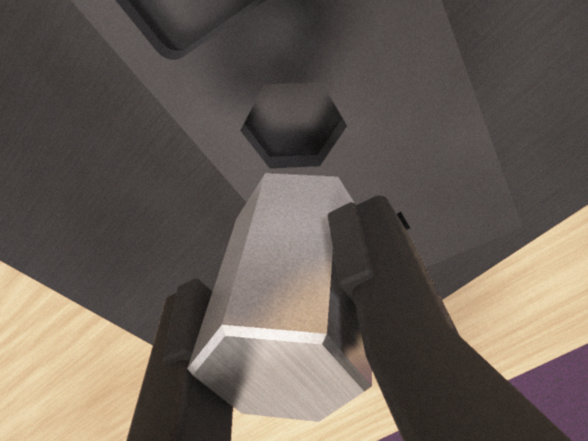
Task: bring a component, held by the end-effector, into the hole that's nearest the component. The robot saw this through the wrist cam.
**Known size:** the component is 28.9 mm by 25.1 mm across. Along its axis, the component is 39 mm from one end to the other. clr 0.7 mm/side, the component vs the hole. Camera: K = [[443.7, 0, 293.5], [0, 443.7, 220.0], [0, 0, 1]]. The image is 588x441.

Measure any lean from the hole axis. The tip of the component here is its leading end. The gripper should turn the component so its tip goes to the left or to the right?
So the tip goes to the left.

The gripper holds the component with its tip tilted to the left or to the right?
The tip is tilted to the right.

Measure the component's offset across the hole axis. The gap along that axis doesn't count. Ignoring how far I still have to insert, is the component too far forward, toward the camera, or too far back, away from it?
It's too far back.

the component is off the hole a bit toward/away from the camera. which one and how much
away, 1.4 mm

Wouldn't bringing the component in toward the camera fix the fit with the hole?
Yes
